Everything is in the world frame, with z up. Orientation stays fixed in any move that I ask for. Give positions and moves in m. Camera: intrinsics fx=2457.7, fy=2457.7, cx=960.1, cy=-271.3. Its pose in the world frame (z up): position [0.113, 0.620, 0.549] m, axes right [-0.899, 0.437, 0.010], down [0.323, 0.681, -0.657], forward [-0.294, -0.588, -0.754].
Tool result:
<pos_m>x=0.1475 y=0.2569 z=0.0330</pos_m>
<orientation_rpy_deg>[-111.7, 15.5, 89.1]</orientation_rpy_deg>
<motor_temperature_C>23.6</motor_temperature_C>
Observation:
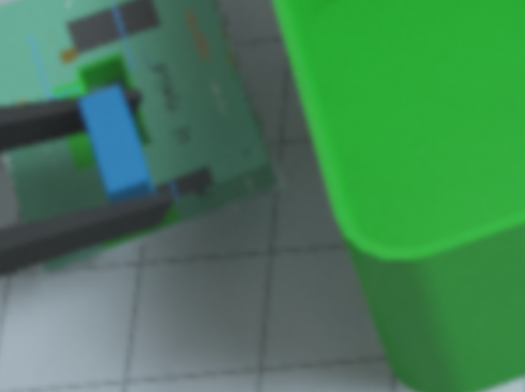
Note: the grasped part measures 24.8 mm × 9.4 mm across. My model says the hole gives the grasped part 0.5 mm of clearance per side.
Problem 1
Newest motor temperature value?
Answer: 23.6 C
